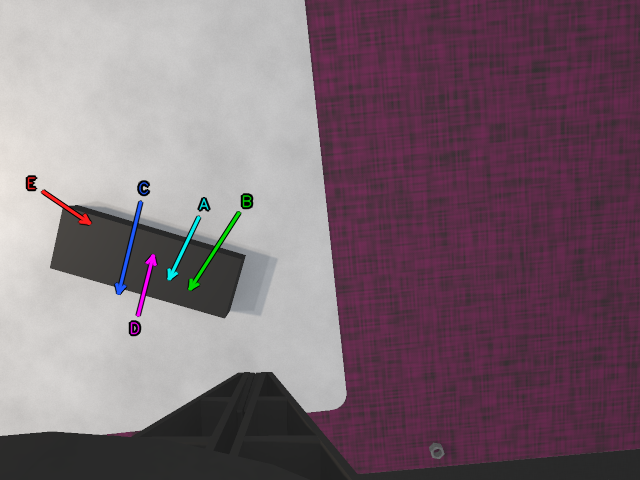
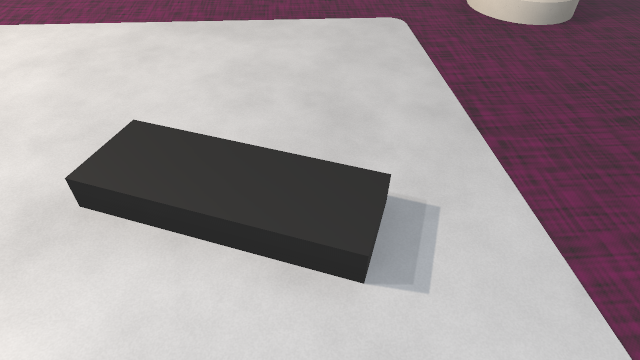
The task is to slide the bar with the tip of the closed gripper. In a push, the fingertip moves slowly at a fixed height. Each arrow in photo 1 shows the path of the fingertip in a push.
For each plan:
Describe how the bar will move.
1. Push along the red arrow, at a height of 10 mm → It slides along with almost no turn.
